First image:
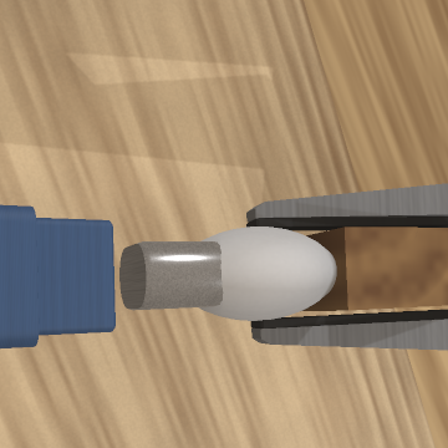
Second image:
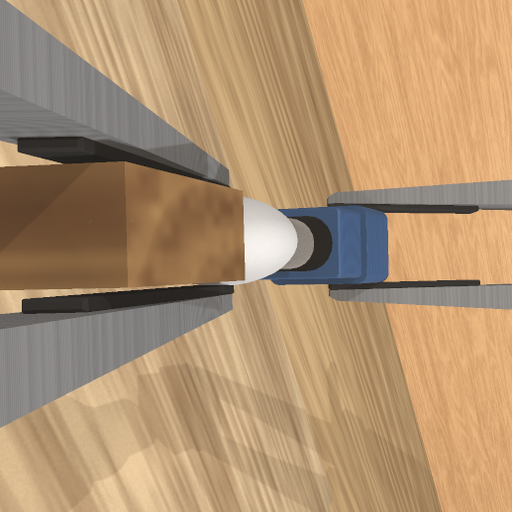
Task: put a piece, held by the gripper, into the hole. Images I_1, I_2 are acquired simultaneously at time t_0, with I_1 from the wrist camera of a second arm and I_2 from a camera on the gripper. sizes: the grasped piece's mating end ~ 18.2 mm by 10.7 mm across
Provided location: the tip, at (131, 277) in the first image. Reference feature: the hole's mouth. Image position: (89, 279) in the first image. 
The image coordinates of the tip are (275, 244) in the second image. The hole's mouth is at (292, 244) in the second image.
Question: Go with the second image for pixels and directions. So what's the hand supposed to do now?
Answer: Tilt the piece's back end 7 degrees farther from the camera, pivoting on its tip. Then guide it straight in.
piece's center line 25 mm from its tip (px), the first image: (272, 273)
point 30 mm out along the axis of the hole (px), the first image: (253, 278)
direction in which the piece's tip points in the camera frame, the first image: [-0.91, 0.03, -0.41]
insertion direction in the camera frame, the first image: [-0.85, 0.01, -0.52]
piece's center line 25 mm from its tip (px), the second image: (210, 239)
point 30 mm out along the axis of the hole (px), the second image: (202, 237)
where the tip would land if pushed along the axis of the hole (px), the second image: (292, 245)
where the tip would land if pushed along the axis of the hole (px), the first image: (89, 277)

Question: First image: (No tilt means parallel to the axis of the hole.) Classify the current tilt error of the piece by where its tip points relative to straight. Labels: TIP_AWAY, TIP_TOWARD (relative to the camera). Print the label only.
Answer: TIP_AWAY
